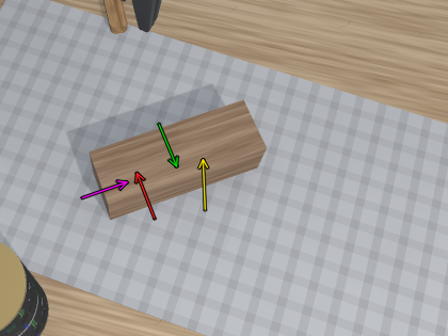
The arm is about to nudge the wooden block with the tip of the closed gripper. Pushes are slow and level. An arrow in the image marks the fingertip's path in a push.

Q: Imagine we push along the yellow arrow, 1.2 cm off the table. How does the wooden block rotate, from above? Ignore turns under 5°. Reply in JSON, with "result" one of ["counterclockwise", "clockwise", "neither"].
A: {"result": "counterclockwise"}
